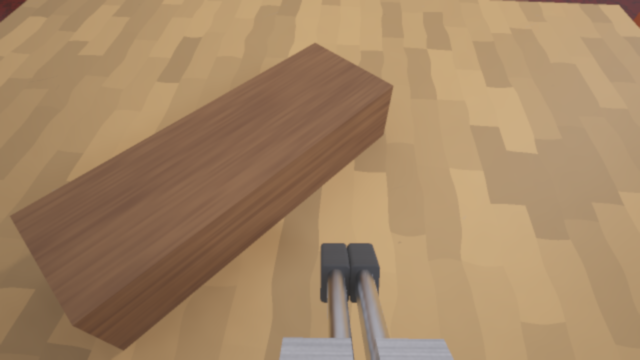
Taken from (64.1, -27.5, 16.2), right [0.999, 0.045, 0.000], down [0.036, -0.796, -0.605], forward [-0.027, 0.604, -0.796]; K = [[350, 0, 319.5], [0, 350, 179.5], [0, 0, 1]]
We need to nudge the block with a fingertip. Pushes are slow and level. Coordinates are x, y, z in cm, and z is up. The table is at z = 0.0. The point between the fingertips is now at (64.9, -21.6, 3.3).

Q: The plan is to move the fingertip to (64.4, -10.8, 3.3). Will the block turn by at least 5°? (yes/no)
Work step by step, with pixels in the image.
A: The push goes from (346, 260) to (337, 86).
In the image, it goes mostly up.
The center of mass is at (238, 166). Projected to the push's height, it's at (233, 149).
The push's line passes right of the center of mass.
Pushing up, right of the center of mass, turns it counterclockwise.
Answer: yes

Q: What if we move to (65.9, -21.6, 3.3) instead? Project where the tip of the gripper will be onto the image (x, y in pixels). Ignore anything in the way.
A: (373, 261)

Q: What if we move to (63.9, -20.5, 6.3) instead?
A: (324, 193)

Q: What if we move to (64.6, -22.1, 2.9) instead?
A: (338, 275)

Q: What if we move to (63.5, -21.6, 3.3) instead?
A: (312, 258)

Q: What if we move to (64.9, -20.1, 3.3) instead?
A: (346, 228)

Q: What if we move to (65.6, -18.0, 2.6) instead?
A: (361, 195)
